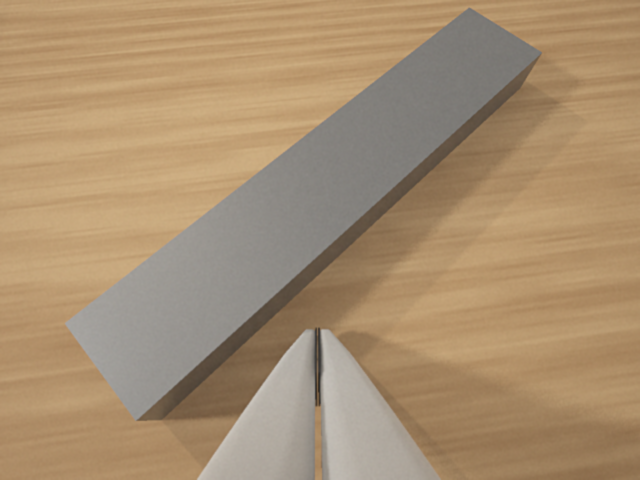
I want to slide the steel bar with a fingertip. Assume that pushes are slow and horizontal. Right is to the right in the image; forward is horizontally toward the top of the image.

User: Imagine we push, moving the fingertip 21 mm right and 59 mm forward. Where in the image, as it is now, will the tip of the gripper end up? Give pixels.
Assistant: (371, 187)

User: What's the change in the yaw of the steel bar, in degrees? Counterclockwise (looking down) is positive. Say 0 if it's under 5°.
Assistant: 0

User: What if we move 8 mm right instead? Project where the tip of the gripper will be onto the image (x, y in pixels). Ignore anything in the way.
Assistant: (342, 342)
